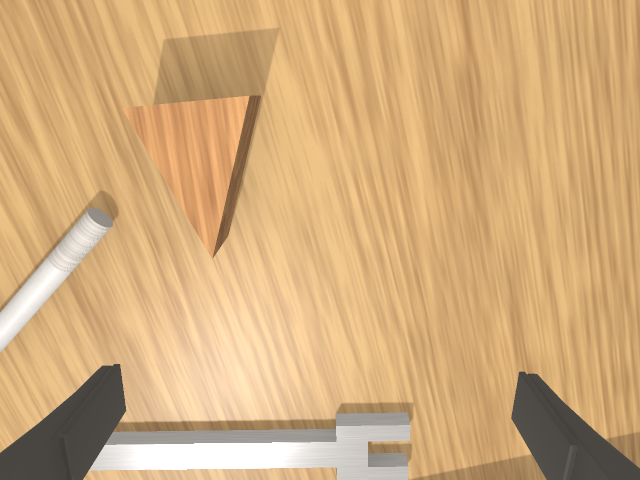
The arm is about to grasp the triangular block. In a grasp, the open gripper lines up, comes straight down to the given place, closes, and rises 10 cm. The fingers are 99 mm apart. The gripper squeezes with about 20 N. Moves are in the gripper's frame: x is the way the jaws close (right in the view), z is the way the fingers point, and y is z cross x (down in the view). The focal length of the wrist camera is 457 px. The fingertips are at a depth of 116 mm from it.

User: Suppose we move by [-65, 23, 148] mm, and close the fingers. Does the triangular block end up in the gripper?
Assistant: No

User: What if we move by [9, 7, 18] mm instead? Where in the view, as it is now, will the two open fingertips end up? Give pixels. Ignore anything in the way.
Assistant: [181, 370] and [517, 377]

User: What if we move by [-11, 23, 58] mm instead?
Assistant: [164, 346] and [418, 351]

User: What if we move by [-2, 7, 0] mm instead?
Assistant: [117, 409] and [501, 417]

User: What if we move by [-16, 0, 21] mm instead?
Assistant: [101, 342] and [433, 349]

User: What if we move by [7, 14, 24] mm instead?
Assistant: [183, 379] and [500, 385]

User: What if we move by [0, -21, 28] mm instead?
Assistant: [154, 270] and [487, 276]

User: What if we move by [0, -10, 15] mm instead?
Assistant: [142, 323] and [497, 330]
